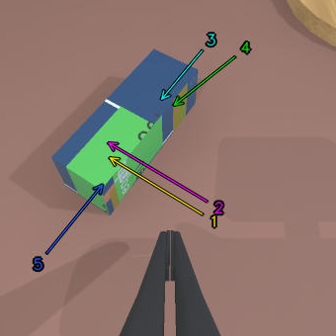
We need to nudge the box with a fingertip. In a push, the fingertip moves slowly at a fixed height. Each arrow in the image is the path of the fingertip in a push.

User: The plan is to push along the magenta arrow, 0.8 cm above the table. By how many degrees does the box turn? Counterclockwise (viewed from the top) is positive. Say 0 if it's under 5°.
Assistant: -31
